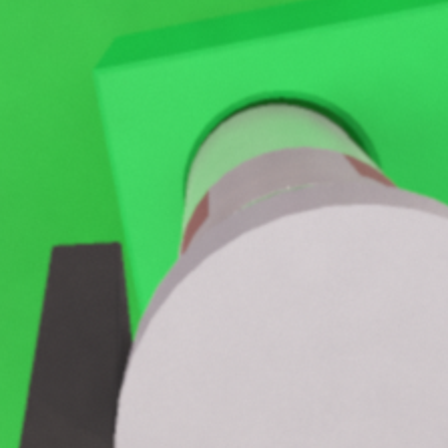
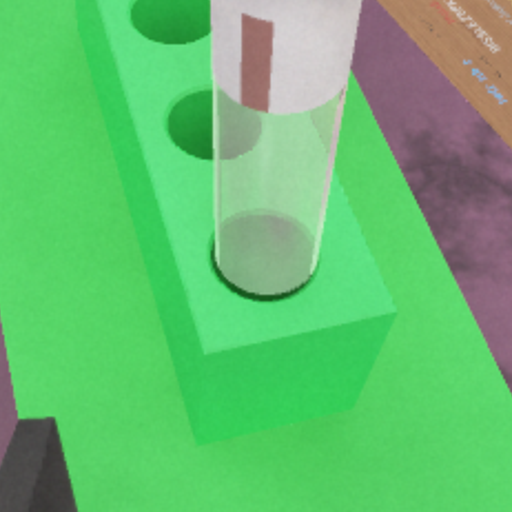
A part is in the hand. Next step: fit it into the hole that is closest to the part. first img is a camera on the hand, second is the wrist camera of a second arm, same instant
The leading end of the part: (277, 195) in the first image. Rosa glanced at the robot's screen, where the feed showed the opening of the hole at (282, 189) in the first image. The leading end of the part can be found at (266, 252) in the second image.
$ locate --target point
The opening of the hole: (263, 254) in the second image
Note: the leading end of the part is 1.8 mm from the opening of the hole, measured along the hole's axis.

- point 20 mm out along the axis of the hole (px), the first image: (289, 214)
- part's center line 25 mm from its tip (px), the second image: (270, 196)
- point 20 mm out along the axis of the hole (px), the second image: (271, 210)
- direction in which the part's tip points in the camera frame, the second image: [0.04, 0.50, 0.86]
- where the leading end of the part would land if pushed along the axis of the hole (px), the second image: (265, 256)
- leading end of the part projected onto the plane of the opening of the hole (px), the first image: (277, 192)

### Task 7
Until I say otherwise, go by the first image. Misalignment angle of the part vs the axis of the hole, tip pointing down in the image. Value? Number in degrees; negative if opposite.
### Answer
+3

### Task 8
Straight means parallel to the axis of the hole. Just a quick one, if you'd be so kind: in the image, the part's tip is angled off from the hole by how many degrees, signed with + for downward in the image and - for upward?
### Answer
+3°

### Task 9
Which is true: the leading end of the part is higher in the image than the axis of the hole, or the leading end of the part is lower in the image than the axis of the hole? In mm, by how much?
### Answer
0.5 mm lower
